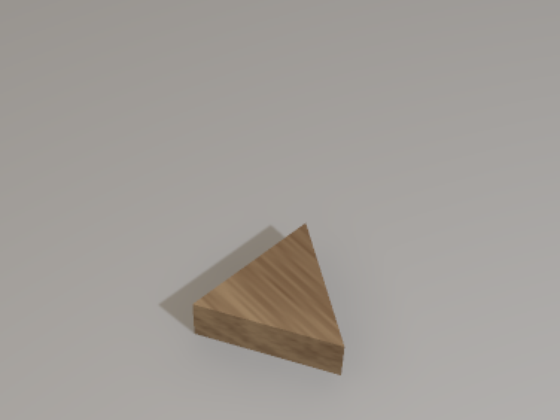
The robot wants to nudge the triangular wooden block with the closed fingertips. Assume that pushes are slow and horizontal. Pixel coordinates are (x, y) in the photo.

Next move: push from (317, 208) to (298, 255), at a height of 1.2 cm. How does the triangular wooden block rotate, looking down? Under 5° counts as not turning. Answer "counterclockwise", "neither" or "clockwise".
neither

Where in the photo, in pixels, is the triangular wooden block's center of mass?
(280, 304)
